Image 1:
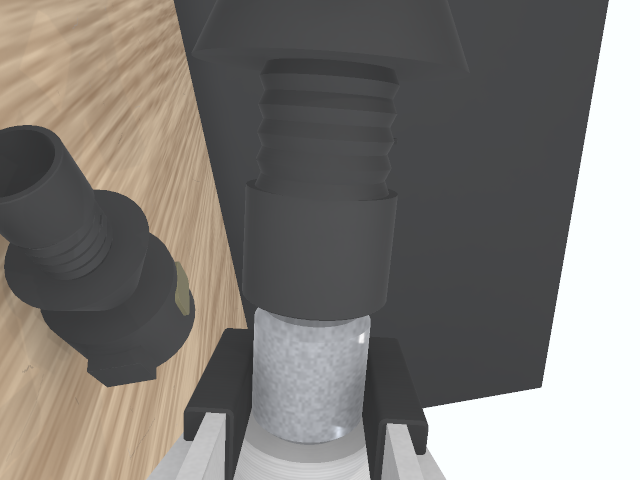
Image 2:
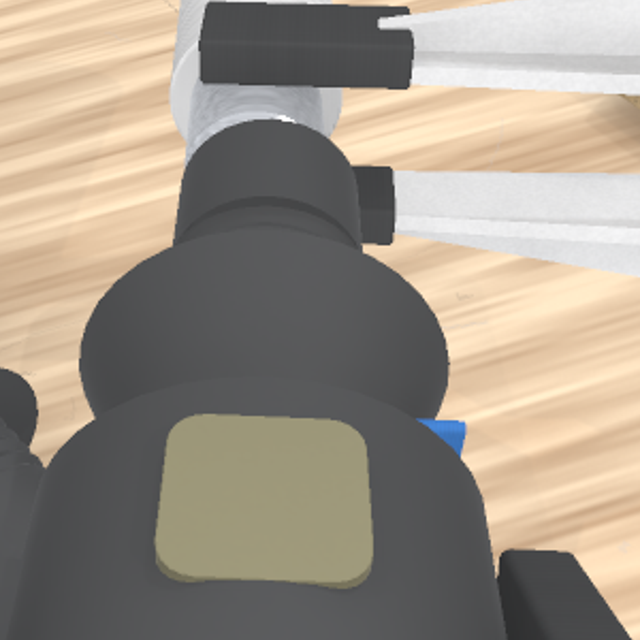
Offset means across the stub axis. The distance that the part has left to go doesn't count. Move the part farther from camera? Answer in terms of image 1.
Yes
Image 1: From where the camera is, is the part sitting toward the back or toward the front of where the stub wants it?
front
